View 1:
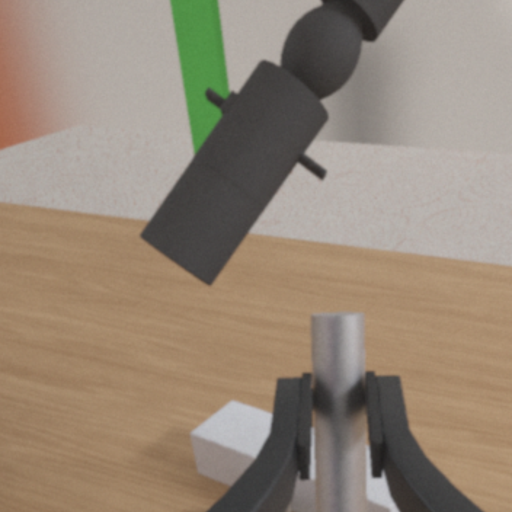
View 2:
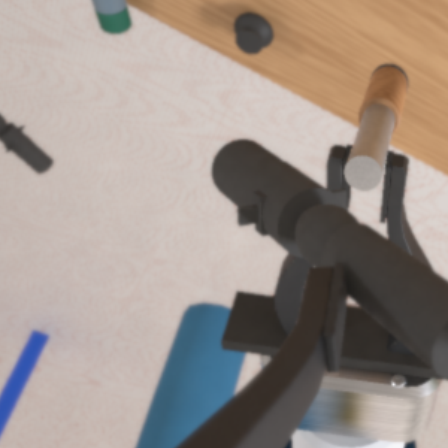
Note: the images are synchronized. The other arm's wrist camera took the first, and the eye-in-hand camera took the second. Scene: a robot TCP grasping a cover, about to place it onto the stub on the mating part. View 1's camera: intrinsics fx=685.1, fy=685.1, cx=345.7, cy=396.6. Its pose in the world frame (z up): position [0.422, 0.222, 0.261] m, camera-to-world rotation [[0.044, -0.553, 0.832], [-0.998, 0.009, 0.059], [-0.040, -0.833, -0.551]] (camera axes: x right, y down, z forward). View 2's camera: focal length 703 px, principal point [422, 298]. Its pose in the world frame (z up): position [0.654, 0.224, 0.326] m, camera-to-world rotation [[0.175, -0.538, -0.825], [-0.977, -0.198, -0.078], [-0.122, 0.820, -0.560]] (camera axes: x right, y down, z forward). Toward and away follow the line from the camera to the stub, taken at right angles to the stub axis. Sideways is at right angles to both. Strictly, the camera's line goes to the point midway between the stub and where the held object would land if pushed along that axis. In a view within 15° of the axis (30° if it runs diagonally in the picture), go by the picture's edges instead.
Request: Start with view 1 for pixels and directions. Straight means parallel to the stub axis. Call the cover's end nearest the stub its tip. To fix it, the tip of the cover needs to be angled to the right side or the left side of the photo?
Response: It needs to be angled to the right side.
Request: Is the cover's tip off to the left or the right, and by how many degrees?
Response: The left, 37.5°
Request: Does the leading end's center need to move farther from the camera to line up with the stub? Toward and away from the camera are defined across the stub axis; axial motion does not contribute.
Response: No
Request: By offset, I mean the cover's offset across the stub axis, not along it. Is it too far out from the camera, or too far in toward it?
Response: Too far out from the camera, 4.0 mm.
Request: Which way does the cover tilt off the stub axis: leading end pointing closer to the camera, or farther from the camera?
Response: Closer
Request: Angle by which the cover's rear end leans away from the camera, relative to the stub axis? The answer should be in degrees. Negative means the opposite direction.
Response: 2.4
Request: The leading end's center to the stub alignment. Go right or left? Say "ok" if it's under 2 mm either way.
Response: Right
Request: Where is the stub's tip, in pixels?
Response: [337, 314]
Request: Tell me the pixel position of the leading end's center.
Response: [175, 262]
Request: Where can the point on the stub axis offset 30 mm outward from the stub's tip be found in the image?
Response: [333, 128]
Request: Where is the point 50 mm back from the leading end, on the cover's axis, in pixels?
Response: [347, 15]
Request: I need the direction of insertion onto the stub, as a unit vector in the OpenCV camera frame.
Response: [0.02, 0.98, 0.19]
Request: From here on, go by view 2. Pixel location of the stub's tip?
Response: [363, 173]
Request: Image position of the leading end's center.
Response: [241, 168]
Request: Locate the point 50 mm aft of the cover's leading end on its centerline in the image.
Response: [350, 254]
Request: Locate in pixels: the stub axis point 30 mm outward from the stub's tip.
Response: [346, 231]
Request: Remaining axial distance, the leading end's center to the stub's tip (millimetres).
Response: 9.3 mm
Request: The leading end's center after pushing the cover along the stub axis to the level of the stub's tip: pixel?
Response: [251, 153]
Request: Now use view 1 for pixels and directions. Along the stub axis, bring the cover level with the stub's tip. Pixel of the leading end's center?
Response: [178, 317]
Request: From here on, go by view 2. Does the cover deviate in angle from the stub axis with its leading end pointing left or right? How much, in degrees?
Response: Left, 32.0°
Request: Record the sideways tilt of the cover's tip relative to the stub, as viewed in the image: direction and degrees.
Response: Left, 32.0°
